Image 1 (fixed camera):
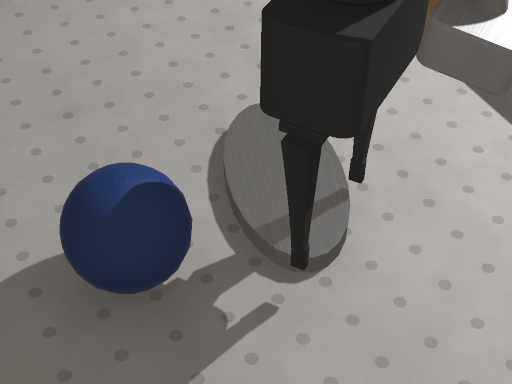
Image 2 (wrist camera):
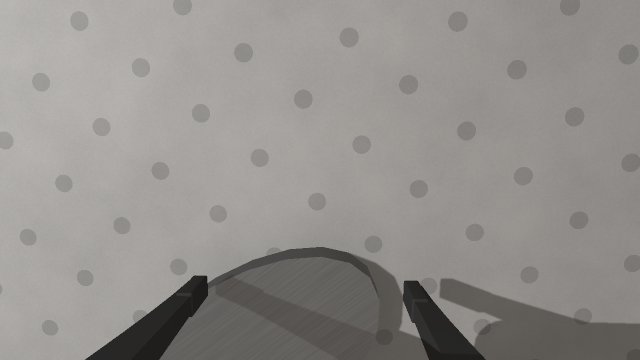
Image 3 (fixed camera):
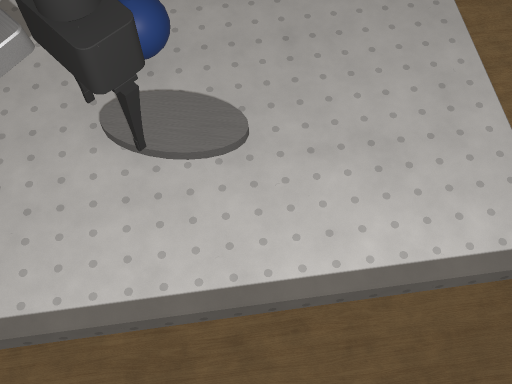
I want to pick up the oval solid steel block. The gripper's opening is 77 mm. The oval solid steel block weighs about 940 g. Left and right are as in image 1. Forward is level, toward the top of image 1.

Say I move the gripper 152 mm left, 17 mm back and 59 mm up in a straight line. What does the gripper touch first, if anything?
The ball
